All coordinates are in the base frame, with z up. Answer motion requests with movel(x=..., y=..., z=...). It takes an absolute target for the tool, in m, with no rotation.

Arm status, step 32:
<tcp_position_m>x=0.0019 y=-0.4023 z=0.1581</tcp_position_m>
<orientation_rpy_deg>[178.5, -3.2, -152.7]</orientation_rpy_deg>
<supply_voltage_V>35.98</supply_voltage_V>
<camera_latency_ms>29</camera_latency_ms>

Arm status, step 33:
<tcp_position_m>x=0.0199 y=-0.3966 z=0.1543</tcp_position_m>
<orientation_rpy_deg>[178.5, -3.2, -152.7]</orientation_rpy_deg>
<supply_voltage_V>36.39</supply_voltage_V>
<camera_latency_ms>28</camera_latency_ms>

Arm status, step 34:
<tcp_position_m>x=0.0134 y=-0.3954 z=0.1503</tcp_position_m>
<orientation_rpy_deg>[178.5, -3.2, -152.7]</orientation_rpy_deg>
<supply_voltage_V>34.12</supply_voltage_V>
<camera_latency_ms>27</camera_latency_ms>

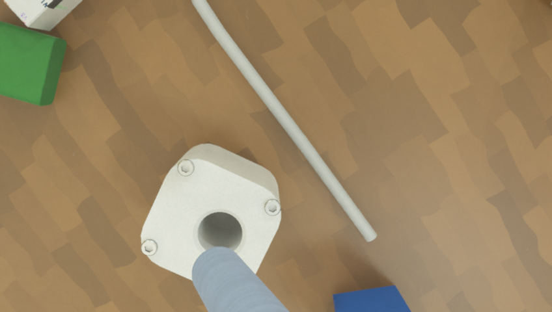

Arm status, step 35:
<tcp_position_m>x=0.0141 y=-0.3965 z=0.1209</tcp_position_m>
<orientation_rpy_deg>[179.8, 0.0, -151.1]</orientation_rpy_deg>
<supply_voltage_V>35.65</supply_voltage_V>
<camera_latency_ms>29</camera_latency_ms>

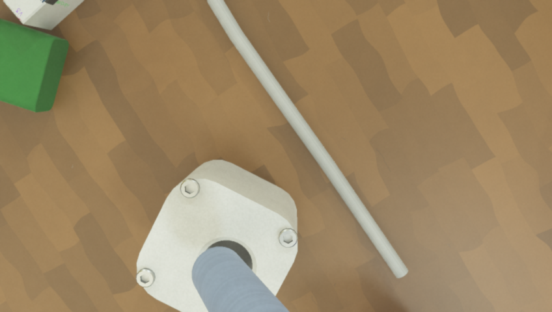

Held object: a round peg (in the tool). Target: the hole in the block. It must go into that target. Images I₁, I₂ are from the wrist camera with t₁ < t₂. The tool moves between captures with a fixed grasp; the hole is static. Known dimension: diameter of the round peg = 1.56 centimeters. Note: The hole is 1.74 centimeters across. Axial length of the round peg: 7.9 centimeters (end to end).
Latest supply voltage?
35.65 V
